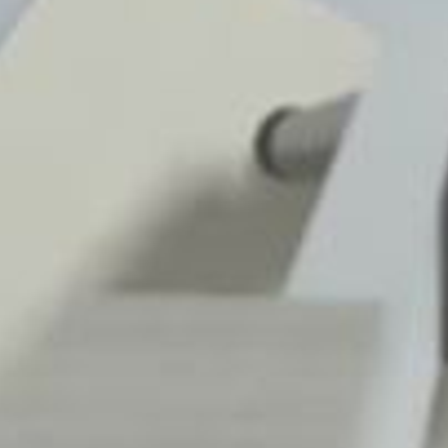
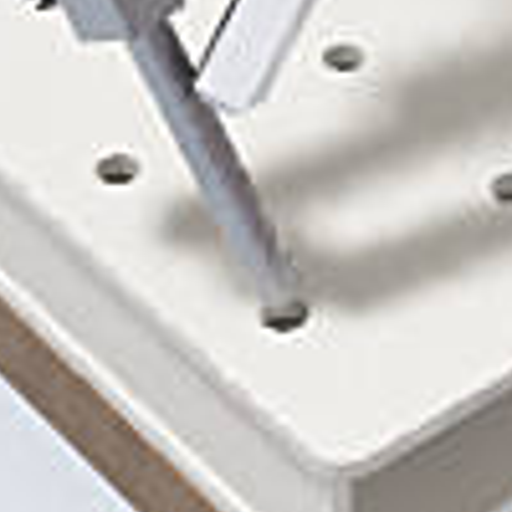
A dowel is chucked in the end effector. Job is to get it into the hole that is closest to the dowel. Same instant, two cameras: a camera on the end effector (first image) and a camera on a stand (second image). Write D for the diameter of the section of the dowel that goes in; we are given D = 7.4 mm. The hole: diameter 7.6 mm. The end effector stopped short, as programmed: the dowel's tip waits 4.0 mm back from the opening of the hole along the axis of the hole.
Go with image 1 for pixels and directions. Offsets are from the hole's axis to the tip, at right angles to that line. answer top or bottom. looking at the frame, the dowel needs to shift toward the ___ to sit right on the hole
top
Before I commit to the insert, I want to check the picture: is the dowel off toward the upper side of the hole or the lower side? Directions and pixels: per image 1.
It's off toward the lower side in the picture.
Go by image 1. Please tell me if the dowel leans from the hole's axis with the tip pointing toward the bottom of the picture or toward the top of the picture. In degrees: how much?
4 degrees down
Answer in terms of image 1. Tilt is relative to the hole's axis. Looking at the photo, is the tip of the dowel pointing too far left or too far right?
It's pointing too far left.
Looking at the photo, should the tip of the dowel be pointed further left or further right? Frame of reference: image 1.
It should be pointed further right.
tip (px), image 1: [304, 147]
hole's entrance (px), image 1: [290, 143]
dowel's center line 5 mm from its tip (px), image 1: [330, 138]
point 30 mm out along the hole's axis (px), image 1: [340, 100]
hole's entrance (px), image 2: [283, 314]
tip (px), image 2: [279, 289]
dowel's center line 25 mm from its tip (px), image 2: [214, 161]
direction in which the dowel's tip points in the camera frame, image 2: [0.34, 0.78, 0.53]
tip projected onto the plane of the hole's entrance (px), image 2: [280, 309]
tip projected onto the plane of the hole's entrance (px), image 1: [298, 152]
